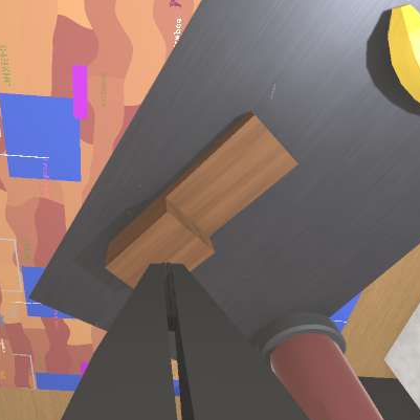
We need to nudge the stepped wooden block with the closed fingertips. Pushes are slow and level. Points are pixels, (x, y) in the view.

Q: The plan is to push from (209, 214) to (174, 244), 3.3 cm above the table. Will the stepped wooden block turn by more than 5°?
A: No.
